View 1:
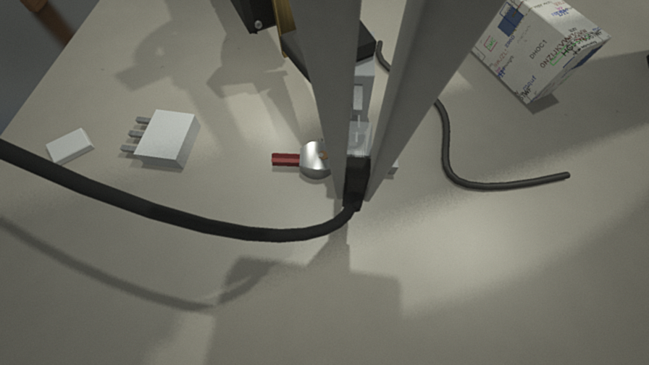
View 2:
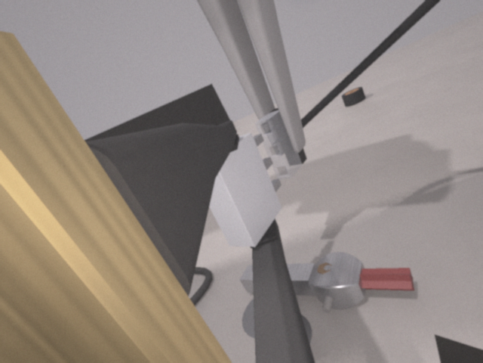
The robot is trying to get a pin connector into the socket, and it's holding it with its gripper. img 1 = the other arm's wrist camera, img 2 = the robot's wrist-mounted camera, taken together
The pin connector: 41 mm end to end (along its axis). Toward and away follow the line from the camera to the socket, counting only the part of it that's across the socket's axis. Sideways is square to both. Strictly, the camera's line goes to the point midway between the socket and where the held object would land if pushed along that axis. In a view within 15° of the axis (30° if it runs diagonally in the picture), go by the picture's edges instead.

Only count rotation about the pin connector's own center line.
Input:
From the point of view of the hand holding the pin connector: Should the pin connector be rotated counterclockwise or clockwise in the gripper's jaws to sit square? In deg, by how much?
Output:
0°
